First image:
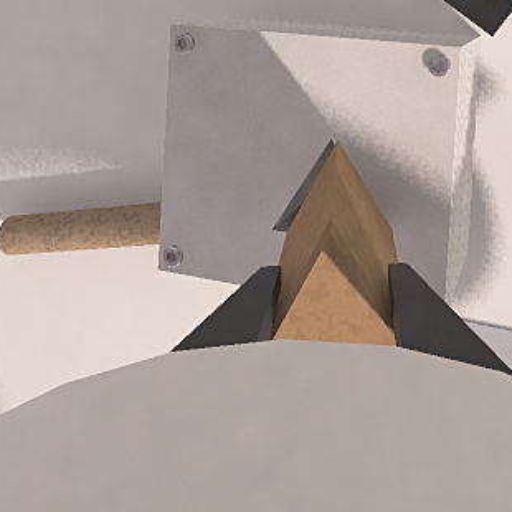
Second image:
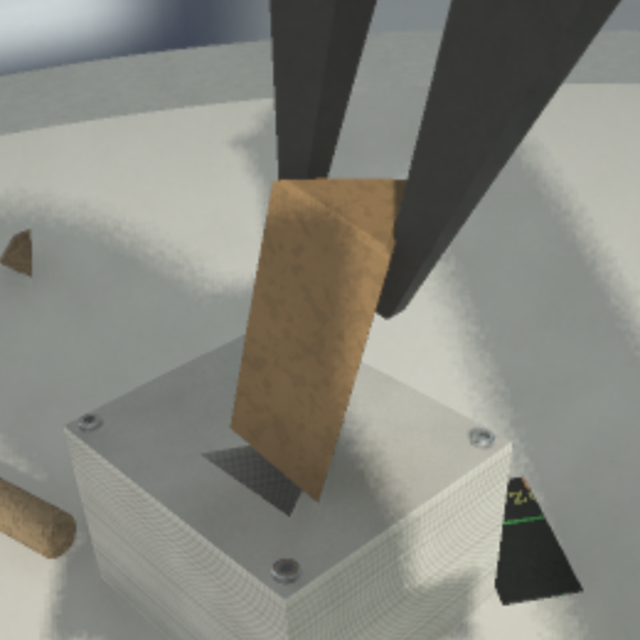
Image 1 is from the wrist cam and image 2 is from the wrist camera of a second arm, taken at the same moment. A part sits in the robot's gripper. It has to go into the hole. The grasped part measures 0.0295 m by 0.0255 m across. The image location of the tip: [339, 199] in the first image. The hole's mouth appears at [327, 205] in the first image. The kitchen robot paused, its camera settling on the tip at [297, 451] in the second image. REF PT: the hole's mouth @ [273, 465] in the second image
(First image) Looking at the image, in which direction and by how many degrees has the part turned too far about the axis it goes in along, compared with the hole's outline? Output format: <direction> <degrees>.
counterclockwise 5
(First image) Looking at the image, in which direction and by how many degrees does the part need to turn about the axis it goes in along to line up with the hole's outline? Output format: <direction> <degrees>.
clockwise 5
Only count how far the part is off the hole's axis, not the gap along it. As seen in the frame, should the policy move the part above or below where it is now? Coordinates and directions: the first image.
Below
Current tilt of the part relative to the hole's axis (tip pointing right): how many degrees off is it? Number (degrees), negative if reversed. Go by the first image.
-16
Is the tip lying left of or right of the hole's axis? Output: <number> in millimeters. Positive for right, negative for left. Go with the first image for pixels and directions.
5
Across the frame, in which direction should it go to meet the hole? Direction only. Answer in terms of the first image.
left
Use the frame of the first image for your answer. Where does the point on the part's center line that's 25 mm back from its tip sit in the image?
[337, 228]
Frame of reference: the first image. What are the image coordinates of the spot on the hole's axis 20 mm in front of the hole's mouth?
[303, 227]
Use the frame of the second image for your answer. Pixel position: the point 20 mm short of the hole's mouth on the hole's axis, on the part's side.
[267, 398]
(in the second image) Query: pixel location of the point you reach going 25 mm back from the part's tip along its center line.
[315, 377]
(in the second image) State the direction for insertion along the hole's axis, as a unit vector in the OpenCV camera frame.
[0.03, 0.75, 0.66]
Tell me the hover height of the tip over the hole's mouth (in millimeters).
5 mm
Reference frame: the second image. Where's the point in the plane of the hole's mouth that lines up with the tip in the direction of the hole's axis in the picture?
[298, 467]
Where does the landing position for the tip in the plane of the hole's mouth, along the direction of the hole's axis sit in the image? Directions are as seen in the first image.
[344, 194]
